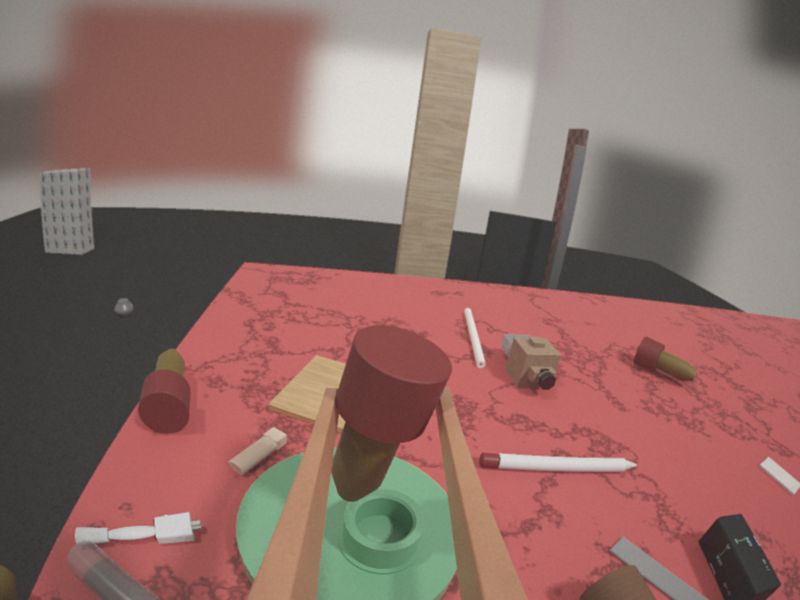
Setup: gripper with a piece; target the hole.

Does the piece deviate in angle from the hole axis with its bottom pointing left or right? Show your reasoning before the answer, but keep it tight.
Bottom at (349, 492)
50 mm back along its center line: (385, 400)
If it were straight, that would be at (357, 395)
The difference has a component of 27.7 px right
At about 2.98 px/mm, that's 27.7 / 2.98 = 9.3 mm
Its back end leans asin(9.3 / 50) = 11° that way, so its bottom points left
So: Left
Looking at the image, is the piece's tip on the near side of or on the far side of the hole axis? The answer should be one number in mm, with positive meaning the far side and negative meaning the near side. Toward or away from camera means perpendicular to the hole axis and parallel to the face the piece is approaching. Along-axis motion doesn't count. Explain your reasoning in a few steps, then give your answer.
Bottom at (349, 492), hole at (384, 518)
Gap along the axis ≈ 11.1 mm
Pushed straight in, it lands at (348, 508)
Its miss has a component of 5.1 px to the far side
Scale that way ≈ 1.79 px/mm
Offset = 5.1 / 1.79 = 2.8 mm
So: 2.8
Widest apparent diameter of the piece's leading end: 26 px
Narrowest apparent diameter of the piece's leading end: 19 px
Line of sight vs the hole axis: 37 deg
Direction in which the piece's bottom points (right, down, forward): [-0.31, 0.88, 0.35]
